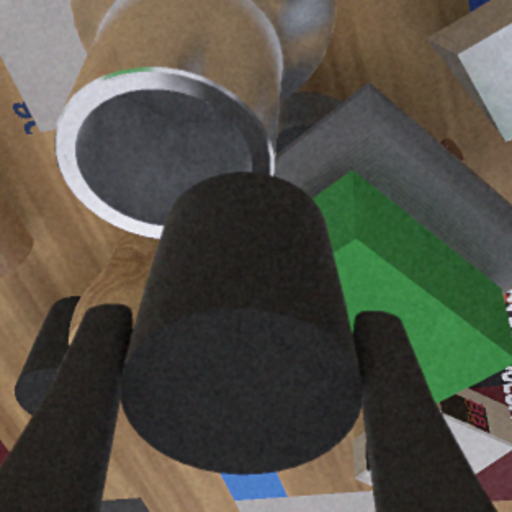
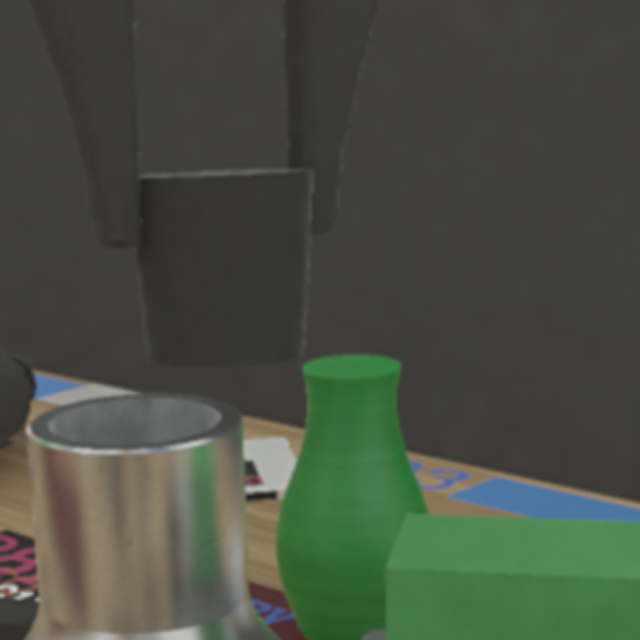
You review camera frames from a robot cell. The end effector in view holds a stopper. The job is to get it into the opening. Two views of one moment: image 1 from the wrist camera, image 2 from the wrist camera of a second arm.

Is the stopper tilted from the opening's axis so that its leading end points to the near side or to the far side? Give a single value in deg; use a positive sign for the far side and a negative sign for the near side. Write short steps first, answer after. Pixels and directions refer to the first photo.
If it were straight, the stopper would be seen about 45° from end-on
It's seen about 40° from end-on
Its rear end leans 45 - 40 = 5° to the near side, so its leading end points to the far side
=> +5
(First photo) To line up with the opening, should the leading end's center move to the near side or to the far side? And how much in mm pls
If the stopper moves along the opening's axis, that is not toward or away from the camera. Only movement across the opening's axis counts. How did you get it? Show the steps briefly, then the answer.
The first photo: leading end at (245, 239), opening at (163, 162)
The second photo: leading end at (225, 356), opening at (134, 420)
Let g be the gap along the axis, d the offset away from the first photo's camera, and s the offset to the right in the first photo
s ≈ 12.2 mm
In the first photo it looks 7.0 mm out along the axis: 0.66 g + 0.75 d - 0.07 s = 7.0
In the second photo it looks 7.9 mm out along the axis: 0.96 g - 0.25 d + 0.08 s = 7.9
Solving: g = 8.1 mm, d = 3.4 mm
=> Near side, 3.4 mm
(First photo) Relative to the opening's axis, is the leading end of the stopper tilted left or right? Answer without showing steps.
Left
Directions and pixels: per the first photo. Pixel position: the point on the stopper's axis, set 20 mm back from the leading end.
(242, 363)
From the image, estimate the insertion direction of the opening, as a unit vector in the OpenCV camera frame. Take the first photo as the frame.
[0.08, -0.57, 0.82]
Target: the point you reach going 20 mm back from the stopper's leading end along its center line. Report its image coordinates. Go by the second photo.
(220, 206)
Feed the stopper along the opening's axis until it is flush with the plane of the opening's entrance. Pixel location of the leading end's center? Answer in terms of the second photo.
(227, 414)
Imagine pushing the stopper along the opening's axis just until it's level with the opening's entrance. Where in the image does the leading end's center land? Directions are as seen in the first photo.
(250, 196)
